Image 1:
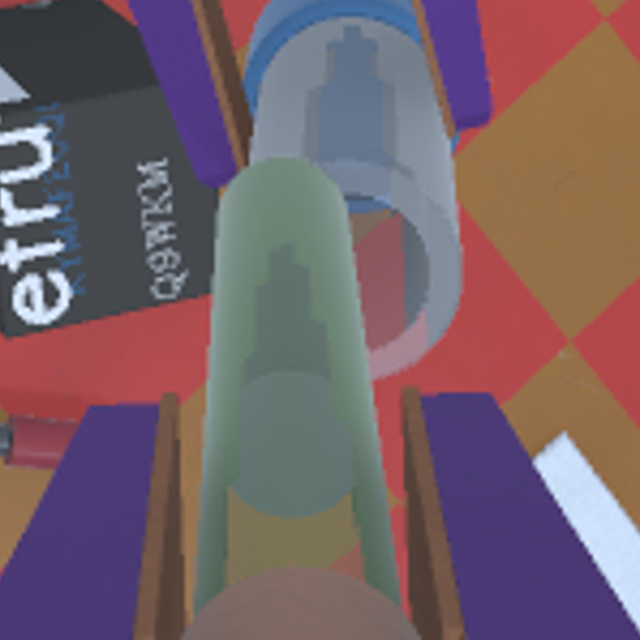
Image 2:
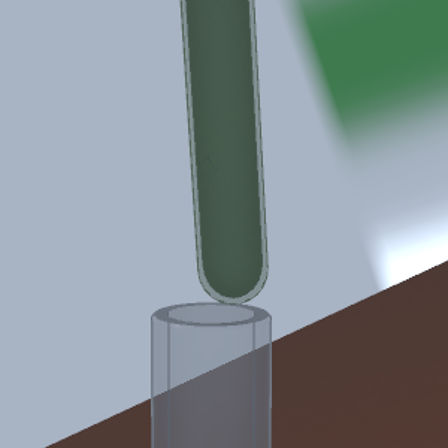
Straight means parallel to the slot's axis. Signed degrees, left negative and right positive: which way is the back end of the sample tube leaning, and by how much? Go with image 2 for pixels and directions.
-3°
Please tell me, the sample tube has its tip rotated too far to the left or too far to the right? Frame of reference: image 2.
Too far to the right.
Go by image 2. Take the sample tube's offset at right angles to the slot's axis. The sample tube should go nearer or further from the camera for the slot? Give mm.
Further, 6.5 mm.
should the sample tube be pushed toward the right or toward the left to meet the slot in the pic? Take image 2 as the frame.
toward the left
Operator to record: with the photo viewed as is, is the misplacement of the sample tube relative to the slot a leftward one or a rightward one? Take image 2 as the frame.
Rightward
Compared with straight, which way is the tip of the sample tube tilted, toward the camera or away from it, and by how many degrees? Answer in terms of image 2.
Away from the camera, 4°
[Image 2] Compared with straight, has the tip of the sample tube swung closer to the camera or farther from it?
farther
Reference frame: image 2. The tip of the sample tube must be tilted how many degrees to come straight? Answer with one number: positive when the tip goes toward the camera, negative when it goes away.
+4°
